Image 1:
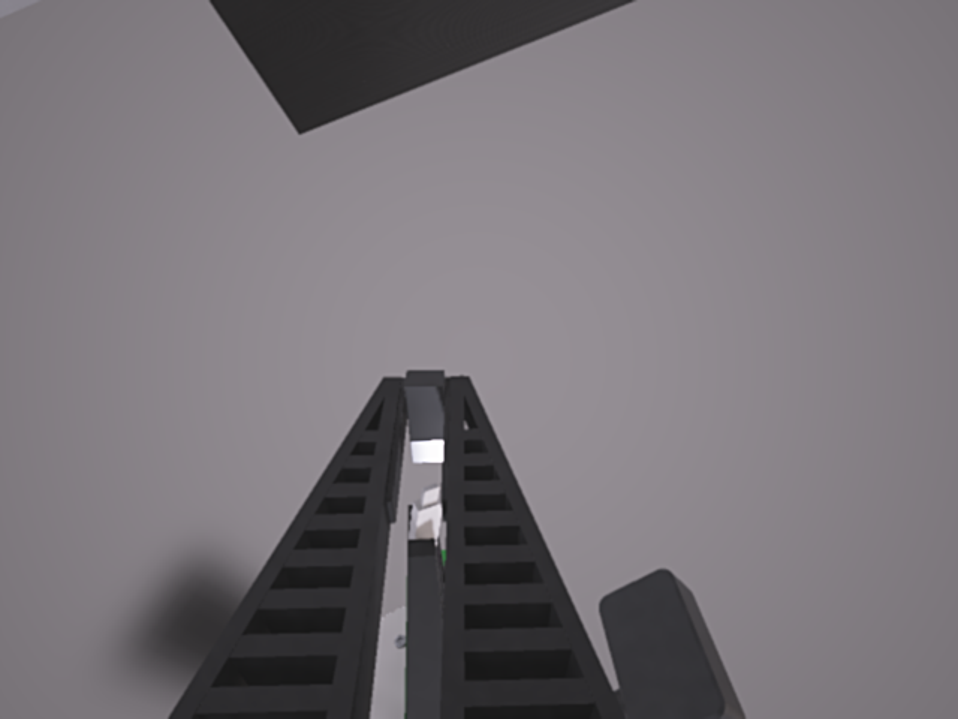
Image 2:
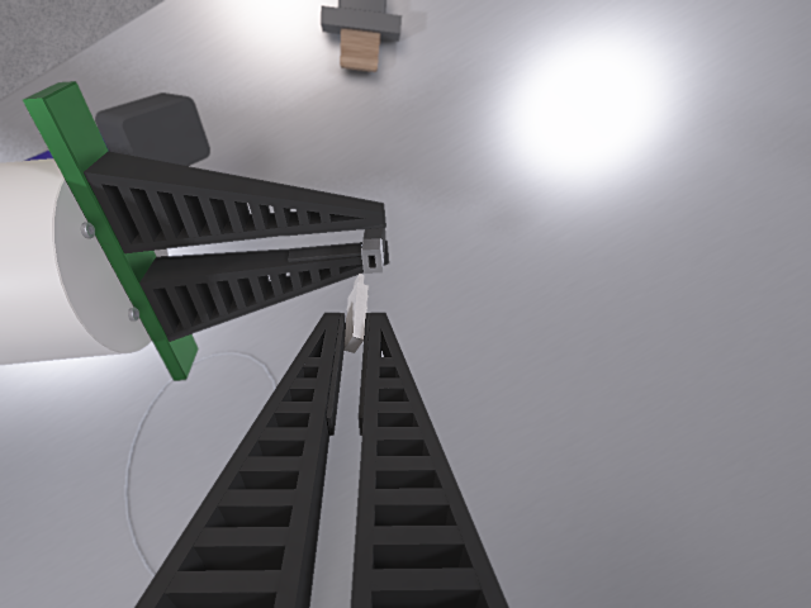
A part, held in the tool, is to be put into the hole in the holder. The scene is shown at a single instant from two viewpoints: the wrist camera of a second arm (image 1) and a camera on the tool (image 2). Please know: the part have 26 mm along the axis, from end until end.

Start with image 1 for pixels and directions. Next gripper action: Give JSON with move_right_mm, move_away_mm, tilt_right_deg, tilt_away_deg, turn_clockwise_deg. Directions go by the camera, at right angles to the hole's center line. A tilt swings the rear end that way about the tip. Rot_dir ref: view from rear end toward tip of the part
{"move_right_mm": 0.6, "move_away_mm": 3.4, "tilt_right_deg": 9, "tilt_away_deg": -2, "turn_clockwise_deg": -30}
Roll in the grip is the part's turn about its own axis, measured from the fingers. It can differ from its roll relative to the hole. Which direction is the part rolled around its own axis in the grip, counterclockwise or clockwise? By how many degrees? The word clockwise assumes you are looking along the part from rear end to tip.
clockwise, 25.5 degrees
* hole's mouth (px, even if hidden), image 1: (430, 452)
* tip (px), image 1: (430, 487)
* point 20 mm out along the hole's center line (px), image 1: (434, 505)
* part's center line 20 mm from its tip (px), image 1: (423, 535)
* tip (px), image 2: (359, 278)
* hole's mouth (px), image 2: (372, 261)
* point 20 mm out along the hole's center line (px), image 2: (367, 299)
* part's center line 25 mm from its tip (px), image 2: (354, 341)
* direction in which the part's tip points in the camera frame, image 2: [-0.01, -0.74, 0.67]
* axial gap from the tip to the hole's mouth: 9.1 mm
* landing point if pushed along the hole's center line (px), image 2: (361, 262)
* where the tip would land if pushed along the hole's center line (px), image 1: (428, 462)
